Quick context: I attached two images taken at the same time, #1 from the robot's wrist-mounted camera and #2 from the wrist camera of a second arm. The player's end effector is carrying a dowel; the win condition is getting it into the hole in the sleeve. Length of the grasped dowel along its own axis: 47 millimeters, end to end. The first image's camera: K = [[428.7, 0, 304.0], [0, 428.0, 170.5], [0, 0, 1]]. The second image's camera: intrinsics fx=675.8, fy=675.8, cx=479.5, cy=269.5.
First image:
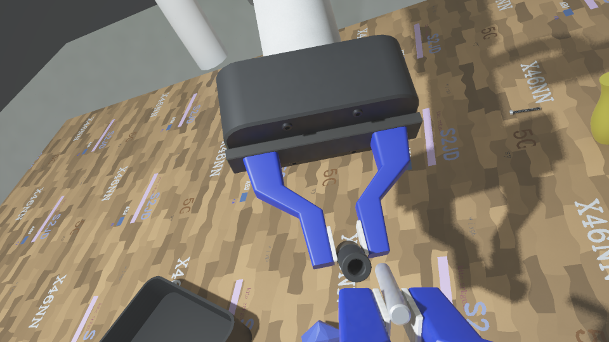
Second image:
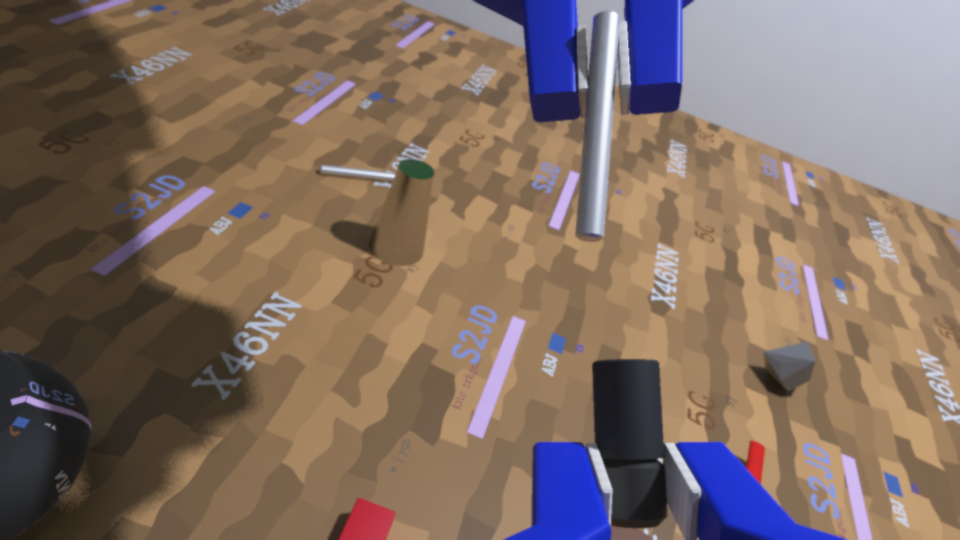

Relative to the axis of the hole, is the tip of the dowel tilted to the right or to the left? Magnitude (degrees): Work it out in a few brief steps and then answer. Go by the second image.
Tip at (589, 239)
30 mm back along its center line: (600, 92)
If it were straight, that would be at (584, 93)
The difference has a component of 16.5 px to the right
At about 5.09 px/mm, that's 16.5 / 5.09 = 3.2 mm
Its back end leans asin(3.2 / 30) = 6° that way, so its tip points to the left
So: 6° left

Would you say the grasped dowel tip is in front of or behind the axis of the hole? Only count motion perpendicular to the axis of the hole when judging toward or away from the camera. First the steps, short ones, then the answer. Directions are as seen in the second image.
The second image: tip at (589, 239), hole at (625, 361)
The first image: tip at (382, 269), hole at (356, 267)
Let g be the gap along the axis, d the offset away from the second image's camera, and s the offset to the right in the second image
s ≈ -5.9 mm
In the second image it looks 23.2 mm out along the axis: 1.0 g - 0.07 d = 23.2
In the first image it looks 5.2 mm out along the axis: 0.28 g + 0.83 d - 0.48 s = 5.2
Solving: g = 22.9 mm, d = -4.9 mm
So: In front

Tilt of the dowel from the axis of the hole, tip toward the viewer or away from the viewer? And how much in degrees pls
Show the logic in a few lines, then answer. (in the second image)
Tip at (589, 239)
30 mm back along its center line: (600, 92)
If it were straight, that would be at (584, 93)
The difference has a component of 0.4 px toward the viewer
At about 2.27 px/mm, that's 0.4 / 2.27 = 0.2 mm
Its back end leans asin(0.2 / 30) = 0° that way
So: 0°

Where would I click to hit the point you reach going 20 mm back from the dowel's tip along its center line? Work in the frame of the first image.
(388, 285)

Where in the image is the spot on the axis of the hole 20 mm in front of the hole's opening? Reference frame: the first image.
(364, 281)

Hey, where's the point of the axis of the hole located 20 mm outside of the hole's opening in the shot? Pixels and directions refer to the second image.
(620, 258)

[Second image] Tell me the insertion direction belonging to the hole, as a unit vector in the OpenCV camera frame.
[0.00, 0.98, -0.20]

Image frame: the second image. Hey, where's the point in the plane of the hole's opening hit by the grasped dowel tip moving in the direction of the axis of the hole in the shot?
(593, 359)

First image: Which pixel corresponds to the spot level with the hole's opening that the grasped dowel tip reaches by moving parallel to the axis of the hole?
(370, 255)
